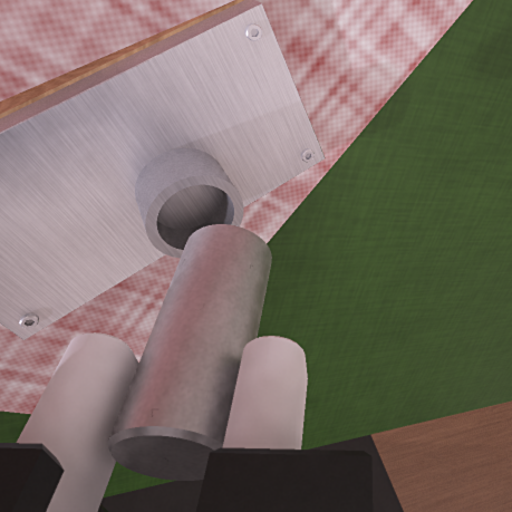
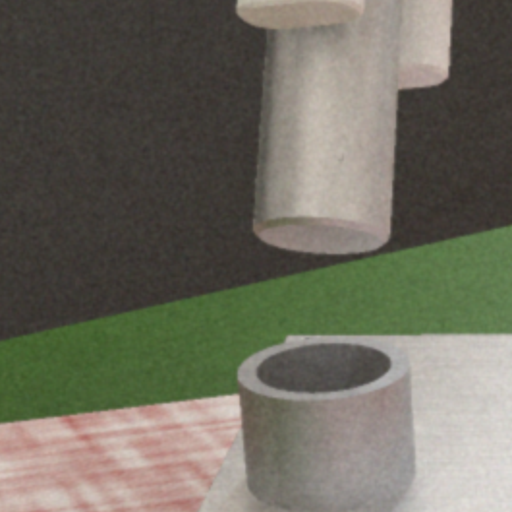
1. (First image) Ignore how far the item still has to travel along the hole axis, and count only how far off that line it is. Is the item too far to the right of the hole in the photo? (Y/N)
Y
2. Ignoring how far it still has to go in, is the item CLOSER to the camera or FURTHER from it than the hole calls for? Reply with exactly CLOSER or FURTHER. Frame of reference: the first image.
CLOSER
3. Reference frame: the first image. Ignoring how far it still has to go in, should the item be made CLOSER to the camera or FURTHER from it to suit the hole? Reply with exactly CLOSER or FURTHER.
FURTHER
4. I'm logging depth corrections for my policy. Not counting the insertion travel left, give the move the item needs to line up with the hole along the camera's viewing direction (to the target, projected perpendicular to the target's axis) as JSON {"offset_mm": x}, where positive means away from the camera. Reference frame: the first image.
{"offset_mm": 2.0}
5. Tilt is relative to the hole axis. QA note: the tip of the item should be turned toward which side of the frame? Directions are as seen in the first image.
Left
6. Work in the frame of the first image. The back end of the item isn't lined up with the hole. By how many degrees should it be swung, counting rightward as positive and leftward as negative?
+32°
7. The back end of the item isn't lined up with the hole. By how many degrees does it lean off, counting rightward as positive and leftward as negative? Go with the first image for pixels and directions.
-32°
